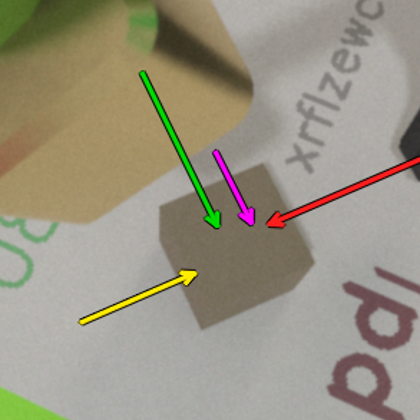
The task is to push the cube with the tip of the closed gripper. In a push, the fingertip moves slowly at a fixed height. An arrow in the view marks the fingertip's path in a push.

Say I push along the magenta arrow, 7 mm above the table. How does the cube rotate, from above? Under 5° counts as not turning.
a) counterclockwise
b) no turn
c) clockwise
c
